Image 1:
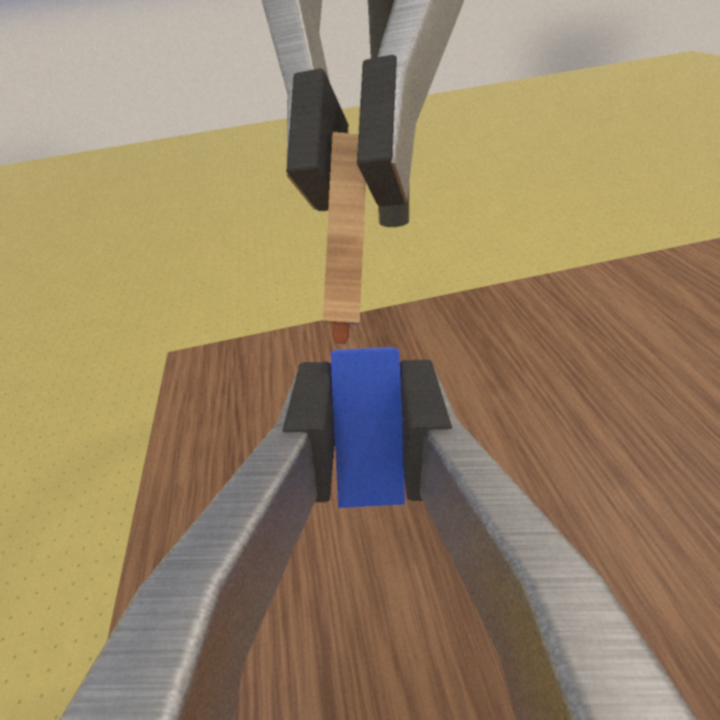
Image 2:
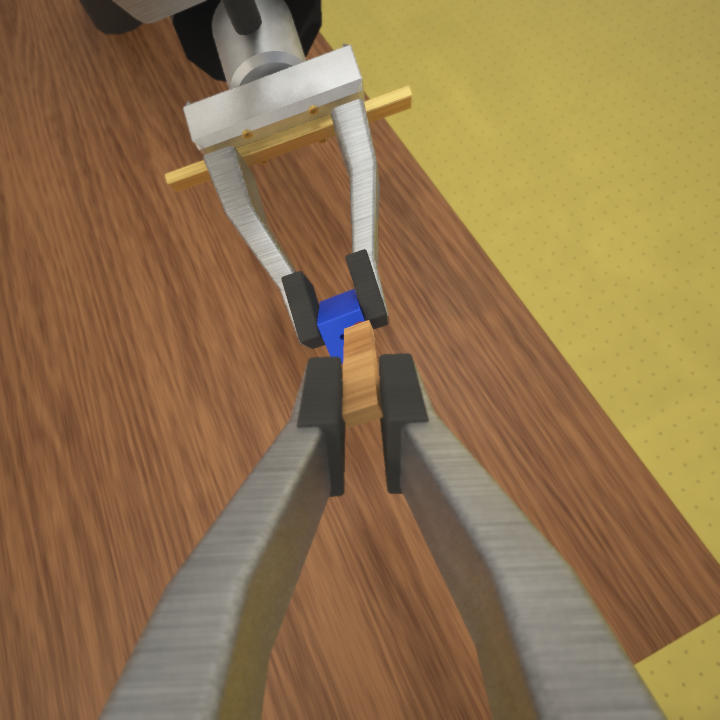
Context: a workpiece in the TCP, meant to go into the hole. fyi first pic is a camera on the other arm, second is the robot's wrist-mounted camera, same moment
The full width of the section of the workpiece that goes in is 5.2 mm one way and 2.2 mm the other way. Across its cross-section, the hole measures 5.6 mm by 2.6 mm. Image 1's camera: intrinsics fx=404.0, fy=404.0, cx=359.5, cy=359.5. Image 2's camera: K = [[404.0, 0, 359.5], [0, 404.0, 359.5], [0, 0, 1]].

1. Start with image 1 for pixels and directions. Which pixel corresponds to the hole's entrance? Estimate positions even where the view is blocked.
[363, 349]

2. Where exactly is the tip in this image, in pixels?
[340, 343]

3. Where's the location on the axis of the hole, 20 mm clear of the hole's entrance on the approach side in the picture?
[361, 285]

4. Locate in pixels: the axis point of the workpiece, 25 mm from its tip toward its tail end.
[344, 263]

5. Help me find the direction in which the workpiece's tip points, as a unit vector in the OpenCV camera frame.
[-0.05, 1.00, -0.08]

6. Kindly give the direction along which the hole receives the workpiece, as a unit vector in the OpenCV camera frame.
[0.04, 1.00, 0.05]

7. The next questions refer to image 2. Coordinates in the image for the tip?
[358, 323]

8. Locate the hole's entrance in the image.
[345, 335]

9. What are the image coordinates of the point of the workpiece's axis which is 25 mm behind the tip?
[359, 350]

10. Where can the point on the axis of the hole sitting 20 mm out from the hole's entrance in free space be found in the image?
[347, 350]

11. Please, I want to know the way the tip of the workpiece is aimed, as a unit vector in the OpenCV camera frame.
[-0.02, -0.49, 0.87]

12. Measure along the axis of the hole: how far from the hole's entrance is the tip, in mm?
2.2 mm

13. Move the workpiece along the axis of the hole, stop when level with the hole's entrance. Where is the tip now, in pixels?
[358, 322]

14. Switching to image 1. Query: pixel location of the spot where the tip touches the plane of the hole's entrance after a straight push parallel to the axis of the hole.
[340, 350]

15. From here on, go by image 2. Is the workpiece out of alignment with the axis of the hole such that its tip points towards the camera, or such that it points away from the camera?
Towards

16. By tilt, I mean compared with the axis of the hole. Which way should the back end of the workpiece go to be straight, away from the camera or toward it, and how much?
Toward the camera, 8 degrees.

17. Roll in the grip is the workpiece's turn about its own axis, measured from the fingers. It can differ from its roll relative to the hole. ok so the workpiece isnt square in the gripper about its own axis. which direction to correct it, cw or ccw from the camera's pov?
cw

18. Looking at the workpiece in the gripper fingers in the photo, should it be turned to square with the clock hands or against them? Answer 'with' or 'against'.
with

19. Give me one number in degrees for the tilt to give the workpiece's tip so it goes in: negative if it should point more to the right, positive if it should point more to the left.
+4°

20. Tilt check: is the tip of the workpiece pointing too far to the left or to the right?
right

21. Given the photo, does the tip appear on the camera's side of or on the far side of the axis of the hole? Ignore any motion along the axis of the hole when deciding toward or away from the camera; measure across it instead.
Camera's side

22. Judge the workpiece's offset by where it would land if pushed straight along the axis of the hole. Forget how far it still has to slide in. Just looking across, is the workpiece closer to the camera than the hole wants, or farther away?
closer

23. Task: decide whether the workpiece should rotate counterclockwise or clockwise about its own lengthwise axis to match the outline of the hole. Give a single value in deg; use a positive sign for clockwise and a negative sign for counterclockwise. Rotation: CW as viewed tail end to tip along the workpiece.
1

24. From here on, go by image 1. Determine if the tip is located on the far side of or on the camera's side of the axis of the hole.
Camera's side

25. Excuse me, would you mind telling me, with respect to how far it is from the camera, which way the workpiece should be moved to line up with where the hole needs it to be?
Farther from the camera

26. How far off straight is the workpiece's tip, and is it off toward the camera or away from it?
7°, toward the camera

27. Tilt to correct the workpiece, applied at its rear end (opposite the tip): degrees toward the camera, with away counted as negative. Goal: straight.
7°
